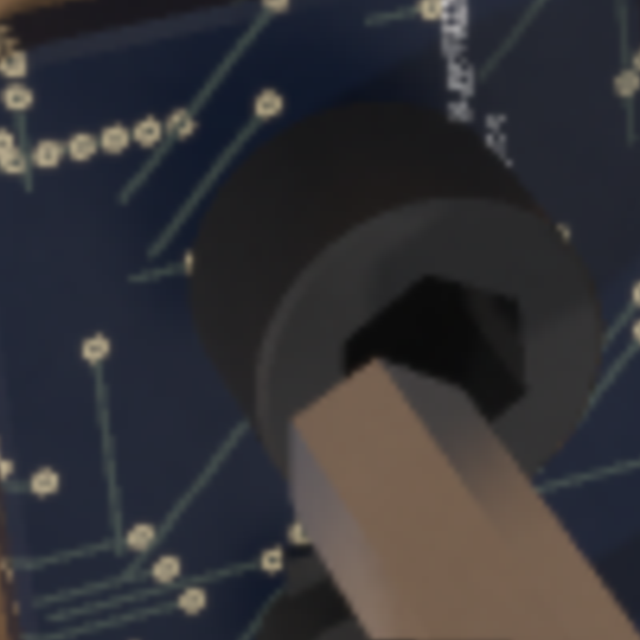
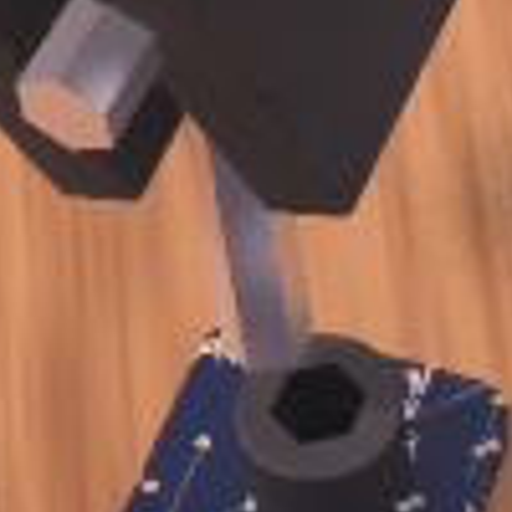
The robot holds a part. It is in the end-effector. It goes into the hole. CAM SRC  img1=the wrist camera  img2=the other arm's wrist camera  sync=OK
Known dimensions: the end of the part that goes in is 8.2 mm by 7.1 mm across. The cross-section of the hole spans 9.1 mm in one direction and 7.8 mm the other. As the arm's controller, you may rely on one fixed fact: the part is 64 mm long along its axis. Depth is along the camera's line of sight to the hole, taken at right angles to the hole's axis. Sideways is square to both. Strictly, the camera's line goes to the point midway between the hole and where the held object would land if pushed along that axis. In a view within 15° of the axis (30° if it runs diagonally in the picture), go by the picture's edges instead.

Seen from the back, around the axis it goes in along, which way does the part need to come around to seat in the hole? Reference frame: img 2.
Counterclockwise

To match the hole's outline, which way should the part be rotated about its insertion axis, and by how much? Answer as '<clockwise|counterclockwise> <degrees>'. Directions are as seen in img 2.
counterclockwise 4

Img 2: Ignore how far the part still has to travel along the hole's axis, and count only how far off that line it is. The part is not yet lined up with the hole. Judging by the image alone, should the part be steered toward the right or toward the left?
Toward the right

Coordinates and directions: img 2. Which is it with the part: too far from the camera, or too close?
Too far from the camera, 3.3 mm.
